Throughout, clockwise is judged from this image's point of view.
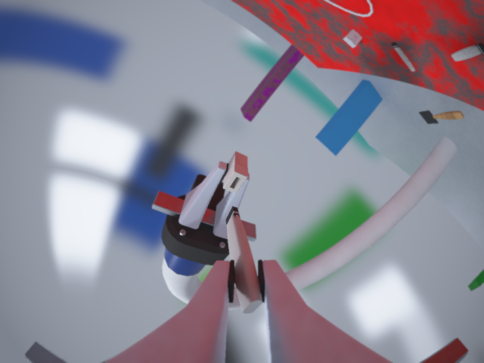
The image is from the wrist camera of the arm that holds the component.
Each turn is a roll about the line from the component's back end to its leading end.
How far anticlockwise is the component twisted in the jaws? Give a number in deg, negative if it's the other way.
-26
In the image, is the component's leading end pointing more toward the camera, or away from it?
away
